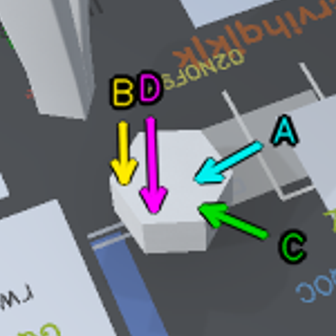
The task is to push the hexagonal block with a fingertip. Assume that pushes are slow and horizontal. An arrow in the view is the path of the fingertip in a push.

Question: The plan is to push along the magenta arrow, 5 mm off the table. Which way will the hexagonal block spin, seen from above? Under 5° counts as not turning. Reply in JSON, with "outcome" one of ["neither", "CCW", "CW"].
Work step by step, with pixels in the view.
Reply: The push goes from [150, 120] to [153, 208].
In the view, it goes mostly down.
The center of mass is at [172, 191]. Projected to the push's height, it's at [173, 201].
The push's line passes left of the center of mass.
Pushing down, left of the center of mass, turns it counterclockwise.
Answer: {"outcome": "CCW"}
